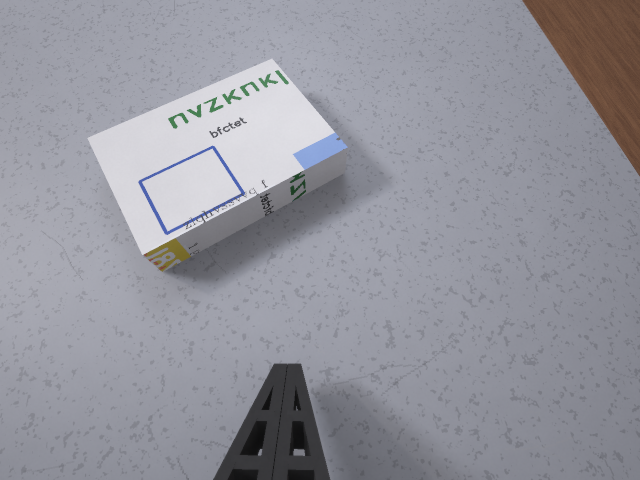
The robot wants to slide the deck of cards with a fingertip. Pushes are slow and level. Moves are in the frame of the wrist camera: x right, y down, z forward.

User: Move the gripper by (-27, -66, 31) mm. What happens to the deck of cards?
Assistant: It slides along with almost no turn.
